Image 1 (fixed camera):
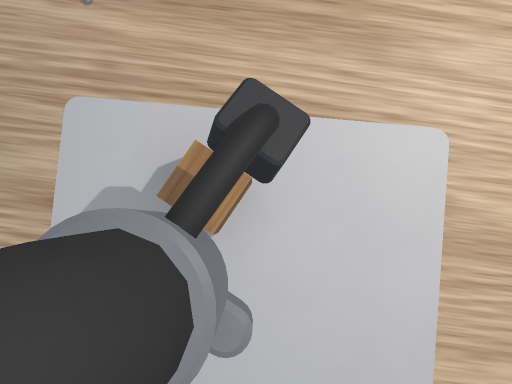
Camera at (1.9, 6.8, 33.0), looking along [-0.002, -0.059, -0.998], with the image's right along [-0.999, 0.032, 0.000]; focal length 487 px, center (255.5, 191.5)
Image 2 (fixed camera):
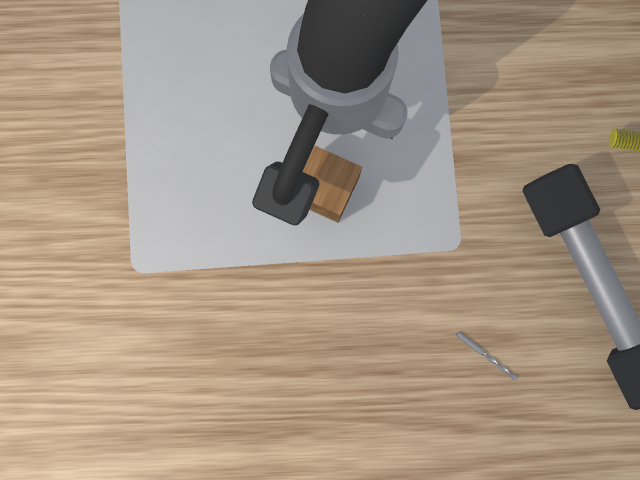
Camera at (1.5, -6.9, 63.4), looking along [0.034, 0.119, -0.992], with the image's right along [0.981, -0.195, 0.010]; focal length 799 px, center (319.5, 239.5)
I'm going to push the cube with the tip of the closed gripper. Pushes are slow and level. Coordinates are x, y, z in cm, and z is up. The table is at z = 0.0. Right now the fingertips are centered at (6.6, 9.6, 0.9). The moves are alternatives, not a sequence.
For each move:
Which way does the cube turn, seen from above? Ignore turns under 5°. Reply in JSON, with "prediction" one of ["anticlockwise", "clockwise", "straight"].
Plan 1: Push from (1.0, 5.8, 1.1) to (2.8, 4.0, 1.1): {"prediction": "anticlockwise"}
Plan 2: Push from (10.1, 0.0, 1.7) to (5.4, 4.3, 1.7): {"prediction": "straight"}
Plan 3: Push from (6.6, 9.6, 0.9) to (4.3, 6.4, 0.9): {"prediction": "anticlockwise"}
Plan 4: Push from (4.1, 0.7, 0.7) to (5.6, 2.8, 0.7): {"prediction": "anticlockwise"}
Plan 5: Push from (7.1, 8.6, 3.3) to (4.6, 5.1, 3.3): {"prediction": "anticlockwise"}
